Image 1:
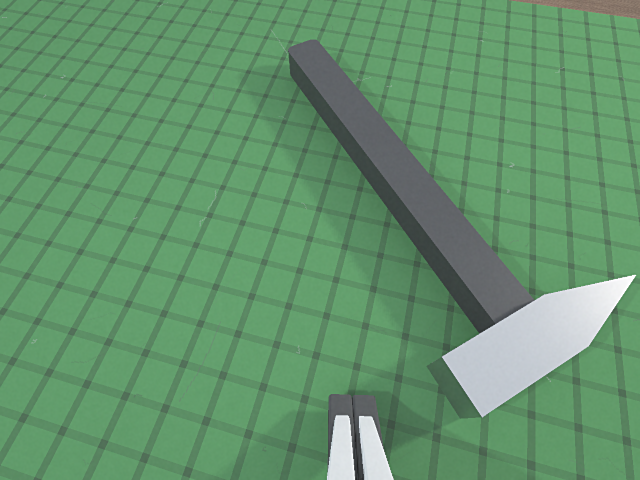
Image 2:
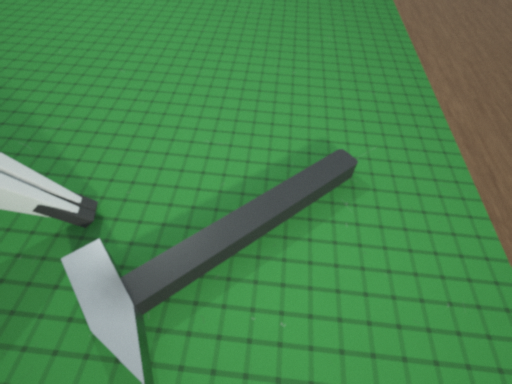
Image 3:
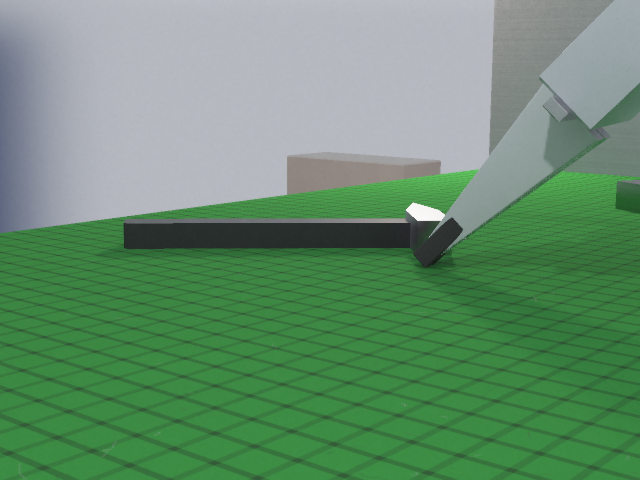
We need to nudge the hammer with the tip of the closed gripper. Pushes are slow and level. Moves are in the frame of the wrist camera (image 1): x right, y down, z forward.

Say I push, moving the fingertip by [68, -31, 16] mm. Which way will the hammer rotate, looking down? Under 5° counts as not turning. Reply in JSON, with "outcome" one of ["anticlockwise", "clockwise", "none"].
{"outcome": "anticlockwise"}
